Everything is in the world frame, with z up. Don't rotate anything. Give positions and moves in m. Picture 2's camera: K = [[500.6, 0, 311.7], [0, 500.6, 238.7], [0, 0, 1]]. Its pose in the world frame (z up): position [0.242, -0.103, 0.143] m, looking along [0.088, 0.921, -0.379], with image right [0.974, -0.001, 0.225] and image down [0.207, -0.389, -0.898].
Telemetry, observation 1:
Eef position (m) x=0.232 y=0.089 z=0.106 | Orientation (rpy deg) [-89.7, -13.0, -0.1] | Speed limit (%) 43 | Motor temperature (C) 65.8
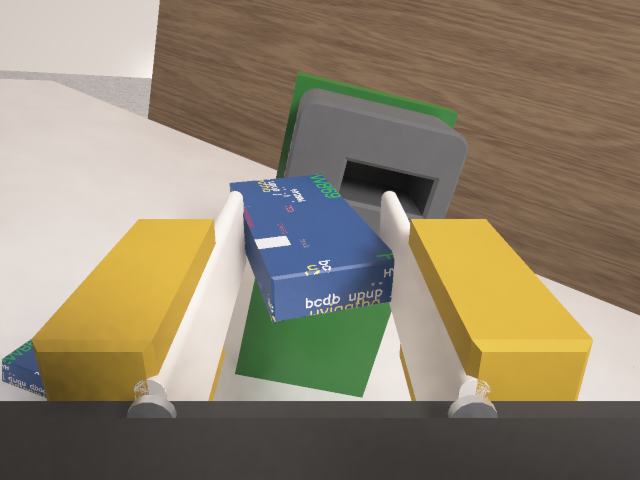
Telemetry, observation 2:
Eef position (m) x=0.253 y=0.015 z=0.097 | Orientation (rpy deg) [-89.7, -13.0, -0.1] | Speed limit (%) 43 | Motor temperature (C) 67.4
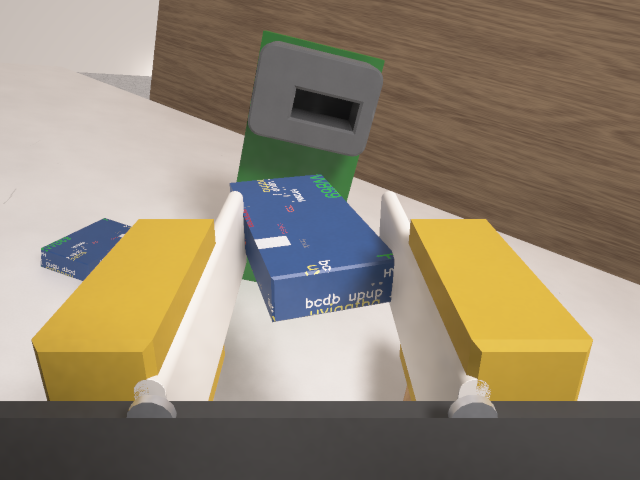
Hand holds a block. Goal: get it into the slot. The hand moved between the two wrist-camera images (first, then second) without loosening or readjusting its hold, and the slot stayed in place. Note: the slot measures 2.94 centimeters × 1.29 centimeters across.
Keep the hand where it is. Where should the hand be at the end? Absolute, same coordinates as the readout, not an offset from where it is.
x=0.253 y=0.015 z=0.097
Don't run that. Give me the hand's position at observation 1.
x=0.232 y=0.089 z=0.106
